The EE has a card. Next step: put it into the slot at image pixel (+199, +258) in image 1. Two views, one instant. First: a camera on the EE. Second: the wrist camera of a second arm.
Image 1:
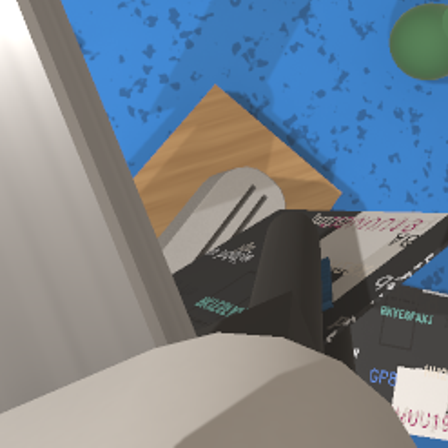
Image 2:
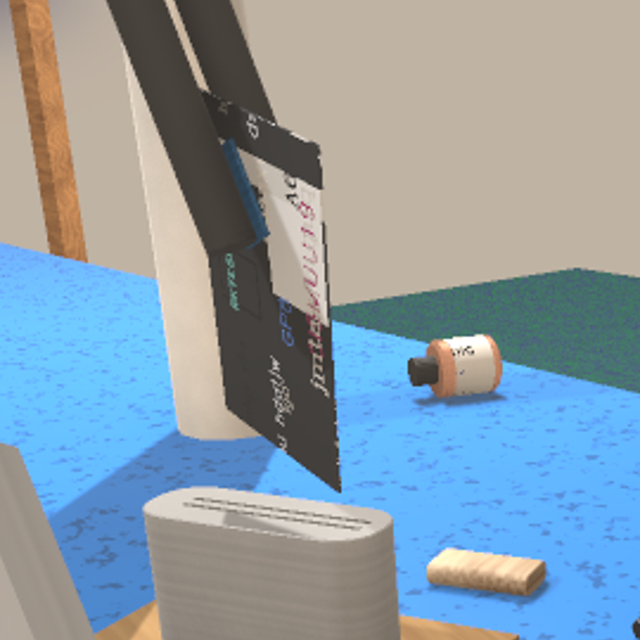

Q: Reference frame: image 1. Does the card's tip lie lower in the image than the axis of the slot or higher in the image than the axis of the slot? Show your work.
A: Leading end at [204, 255], slot at [199, 258]
Gap along the axis ≈ 16.6 mm
Pushed straight in, it lands at [197, 251]
Its miss has a component of 6.4 px up in the image
Scale that way ≈ 3.45 px/mm
Offset = 6.4 / 3.45 = 1.9 mm
So: Higher
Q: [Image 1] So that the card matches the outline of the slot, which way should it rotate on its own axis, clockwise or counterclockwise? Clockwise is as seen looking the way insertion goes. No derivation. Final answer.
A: Counterclockwise
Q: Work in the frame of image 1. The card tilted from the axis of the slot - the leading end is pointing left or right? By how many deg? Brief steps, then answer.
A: Leading end at [204, 255]
50 mm back along its center line: [290, 271]
If it were straight, that would be at [236, 273]
The difference has a component of 55.5 px right
At about 4.47 px/mm, that's 55.5 / 4.47 = 12.4 mm
Its rear end leans asin(12.4 / 50) = 14° that way, so its leading end points left
So: Left, 14 deg
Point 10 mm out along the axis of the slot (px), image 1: [203, 260]
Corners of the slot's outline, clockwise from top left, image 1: [251, 185], [255, 189], [140, 339], [135, 335]
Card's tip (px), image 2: [281, 449]
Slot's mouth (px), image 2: [280, 510]
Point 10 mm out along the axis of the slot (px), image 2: [276, 474]
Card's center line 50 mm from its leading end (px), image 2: [264, 267]
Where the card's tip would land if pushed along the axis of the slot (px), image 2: [287, 508]
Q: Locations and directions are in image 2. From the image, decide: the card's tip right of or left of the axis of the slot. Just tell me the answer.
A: Right
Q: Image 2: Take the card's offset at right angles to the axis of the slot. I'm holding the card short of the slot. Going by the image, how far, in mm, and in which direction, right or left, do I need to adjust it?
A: 1.8 mm, left
